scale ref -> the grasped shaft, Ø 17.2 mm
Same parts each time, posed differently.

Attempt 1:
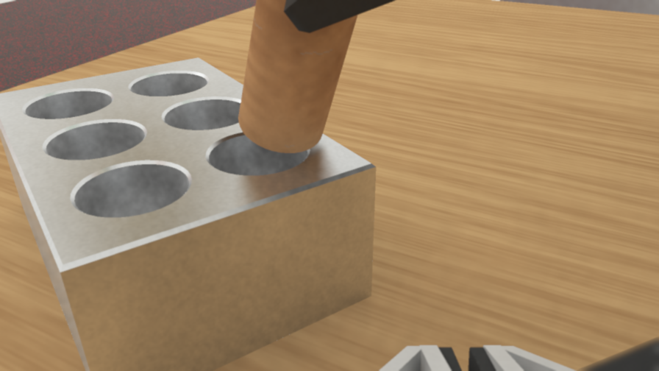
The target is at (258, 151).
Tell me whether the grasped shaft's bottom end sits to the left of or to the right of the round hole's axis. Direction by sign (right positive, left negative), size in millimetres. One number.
4.9
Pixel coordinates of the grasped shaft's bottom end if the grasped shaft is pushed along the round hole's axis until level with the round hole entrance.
(282, 140)

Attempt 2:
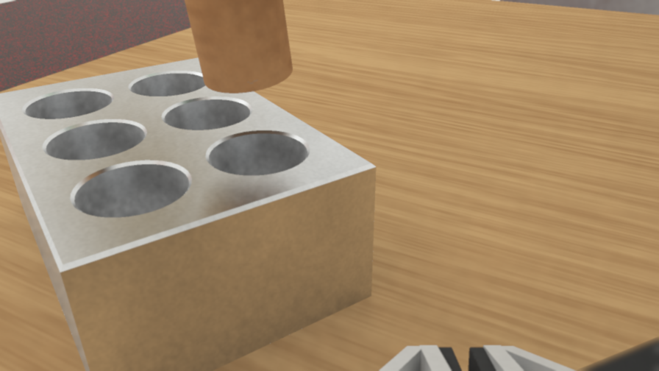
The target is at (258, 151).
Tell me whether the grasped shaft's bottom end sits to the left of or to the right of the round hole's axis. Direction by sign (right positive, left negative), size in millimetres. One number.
-0.7
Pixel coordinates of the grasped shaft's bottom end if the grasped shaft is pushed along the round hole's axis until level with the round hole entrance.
(253, 140)

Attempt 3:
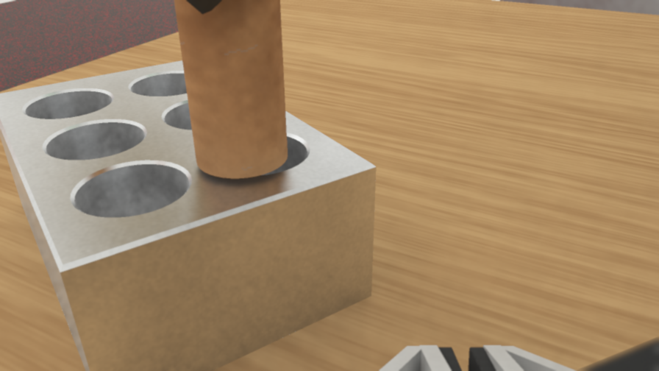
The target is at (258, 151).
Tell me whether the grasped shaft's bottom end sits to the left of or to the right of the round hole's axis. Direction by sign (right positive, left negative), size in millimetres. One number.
-3.1
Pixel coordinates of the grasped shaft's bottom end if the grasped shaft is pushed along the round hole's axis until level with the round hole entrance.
(242, 160)

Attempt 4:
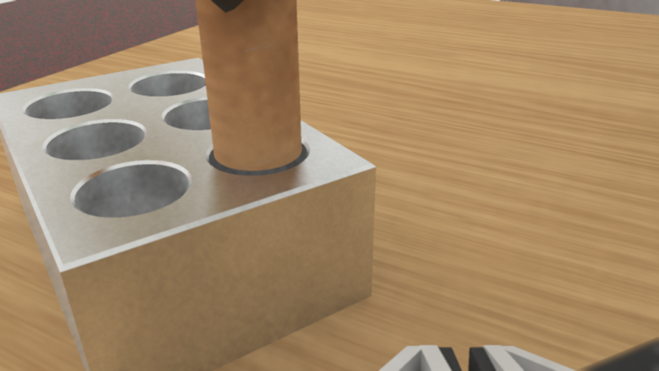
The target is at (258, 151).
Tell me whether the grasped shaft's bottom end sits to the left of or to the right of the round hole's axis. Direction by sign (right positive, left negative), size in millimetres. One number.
0.0
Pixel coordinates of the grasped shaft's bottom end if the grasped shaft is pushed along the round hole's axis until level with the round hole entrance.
(258, 151)

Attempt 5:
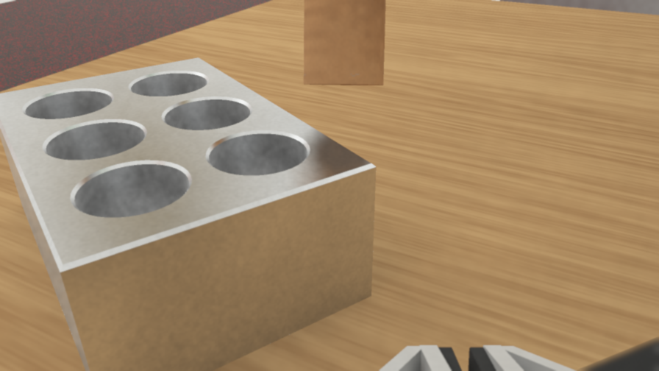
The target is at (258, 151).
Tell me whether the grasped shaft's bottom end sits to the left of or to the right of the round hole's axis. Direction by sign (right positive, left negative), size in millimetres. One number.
18.0
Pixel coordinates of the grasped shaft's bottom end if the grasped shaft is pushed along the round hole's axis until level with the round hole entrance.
(343, 118)

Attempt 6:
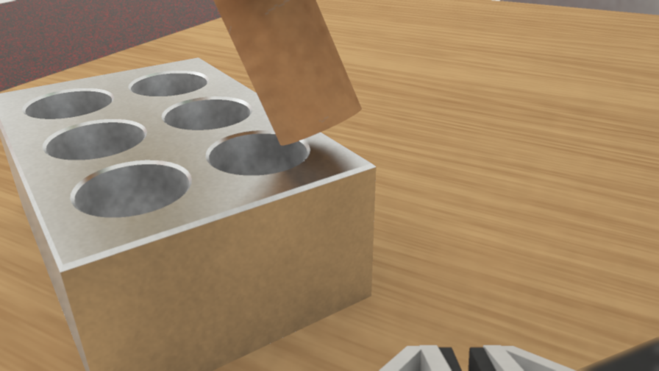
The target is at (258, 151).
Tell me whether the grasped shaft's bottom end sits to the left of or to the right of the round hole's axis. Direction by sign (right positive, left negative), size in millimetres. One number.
12.4
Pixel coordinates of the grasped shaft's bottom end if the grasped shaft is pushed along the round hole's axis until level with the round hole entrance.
(321, 150)

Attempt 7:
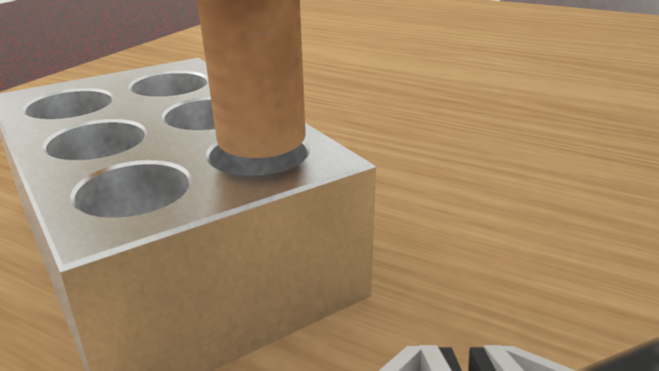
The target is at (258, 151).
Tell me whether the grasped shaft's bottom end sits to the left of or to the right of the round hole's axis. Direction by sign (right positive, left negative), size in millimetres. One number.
0.9
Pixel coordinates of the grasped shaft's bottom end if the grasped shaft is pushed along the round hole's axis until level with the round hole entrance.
(262, 151)

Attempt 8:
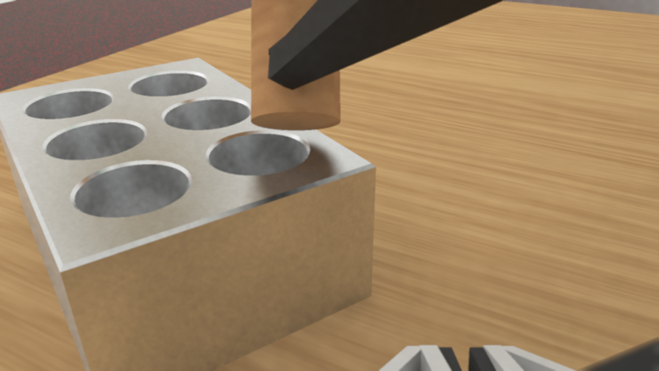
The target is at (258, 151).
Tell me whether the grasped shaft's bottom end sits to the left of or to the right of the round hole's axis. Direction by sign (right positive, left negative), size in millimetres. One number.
7.6
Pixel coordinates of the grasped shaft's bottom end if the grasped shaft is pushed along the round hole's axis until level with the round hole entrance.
(297, 150)
